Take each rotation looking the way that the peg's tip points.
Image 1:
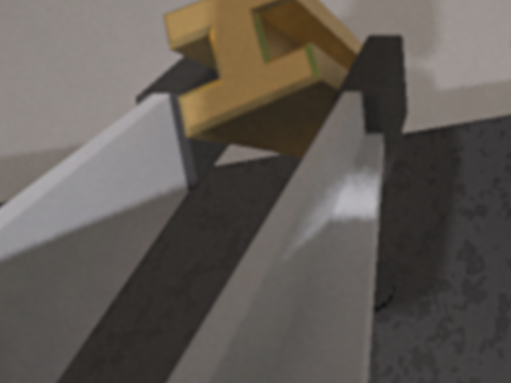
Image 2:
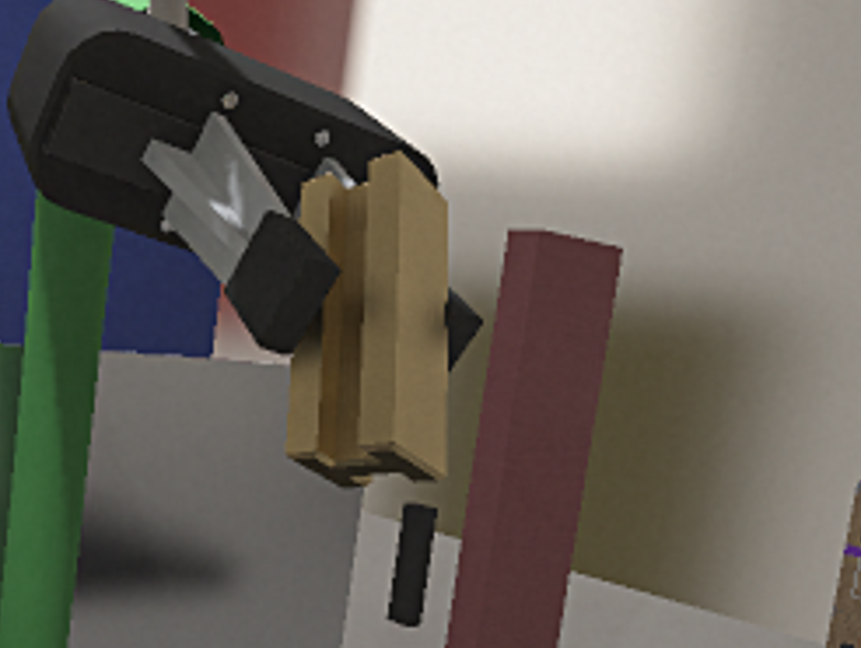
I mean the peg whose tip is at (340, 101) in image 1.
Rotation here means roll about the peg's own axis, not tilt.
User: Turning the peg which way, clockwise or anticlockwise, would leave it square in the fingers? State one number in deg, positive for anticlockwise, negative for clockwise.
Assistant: -24
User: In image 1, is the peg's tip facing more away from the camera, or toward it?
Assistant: Away
